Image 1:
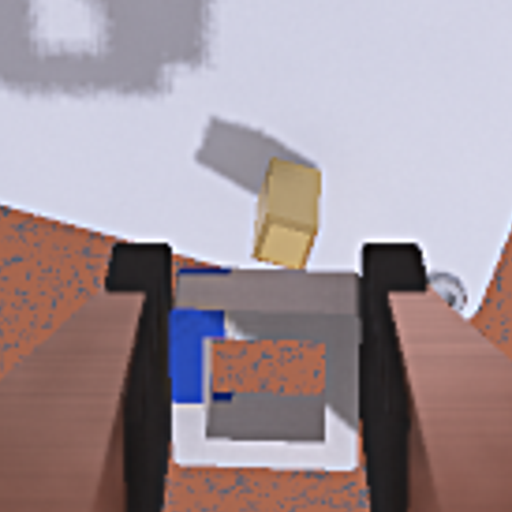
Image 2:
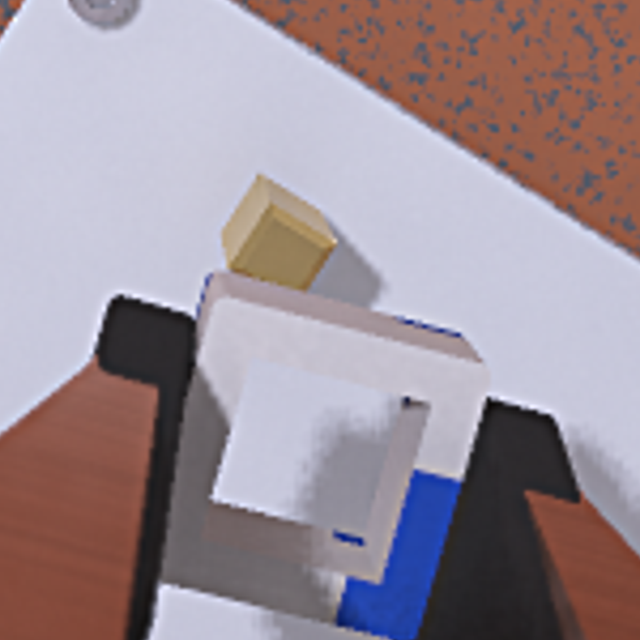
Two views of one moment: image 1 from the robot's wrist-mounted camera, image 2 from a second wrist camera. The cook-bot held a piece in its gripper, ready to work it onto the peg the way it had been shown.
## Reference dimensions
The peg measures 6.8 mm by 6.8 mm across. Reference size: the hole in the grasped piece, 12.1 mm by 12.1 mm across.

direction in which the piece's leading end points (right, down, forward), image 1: [0.06, -0.39, 0.92]
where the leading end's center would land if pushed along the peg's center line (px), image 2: [272, 323]
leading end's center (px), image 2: [303, 432]
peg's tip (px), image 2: [283, 258]
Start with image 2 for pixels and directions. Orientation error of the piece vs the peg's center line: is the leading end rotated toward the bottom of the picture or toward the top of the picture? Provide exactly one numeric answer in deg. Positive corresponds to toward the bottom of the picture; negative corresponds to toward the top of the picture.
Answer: 0.1
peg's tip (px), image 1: [284, 246]
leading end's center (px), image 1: [269, 344]
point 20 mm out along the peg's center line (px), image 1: [279, 337]
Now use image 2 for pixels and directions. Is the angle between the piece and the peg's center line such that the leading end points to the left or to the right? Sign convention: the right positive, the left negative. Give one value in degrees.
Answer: -0.9
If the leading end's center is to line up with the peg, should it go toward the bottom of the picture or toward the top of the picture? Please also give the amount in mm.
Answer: 6 mm up
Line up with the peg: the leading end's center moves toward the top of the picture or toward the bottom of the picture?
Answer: up
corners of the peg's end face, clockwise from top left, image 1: [271, 223], [310, 235], [298, 269], [259, 258]
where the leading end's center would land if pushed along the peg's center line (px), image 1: [279, 206]
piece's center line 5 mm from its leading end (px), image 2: [311, 455]
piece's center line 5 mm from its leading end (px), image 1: [266, 372]
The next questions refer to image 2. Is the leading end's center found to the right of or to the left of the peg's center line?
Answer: left
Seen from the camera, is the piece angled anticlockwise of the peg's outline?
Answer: Yes
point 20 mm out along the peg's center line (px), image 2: [303, 316]
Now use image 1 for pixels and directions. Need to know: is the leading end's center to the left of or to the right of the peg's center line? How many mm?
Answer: 1 mm left
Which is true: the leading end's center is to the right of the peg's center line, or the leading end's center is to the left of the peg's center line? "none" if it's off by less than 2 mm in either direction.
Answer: none
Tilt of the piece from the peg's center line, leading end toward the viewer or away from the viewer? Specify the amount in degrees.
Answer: 0.4° toward
